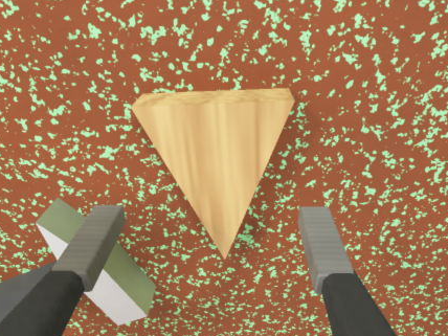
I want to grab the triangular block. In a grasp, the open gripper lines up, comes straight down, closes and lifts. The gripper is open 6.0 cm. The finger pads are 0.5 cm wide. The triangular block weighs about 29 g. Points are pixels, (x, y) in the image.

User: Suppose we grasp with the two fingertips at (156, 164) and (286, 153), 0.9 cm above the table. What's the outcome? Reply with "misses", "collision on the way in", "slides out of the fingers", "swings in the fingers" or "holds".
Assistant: holds
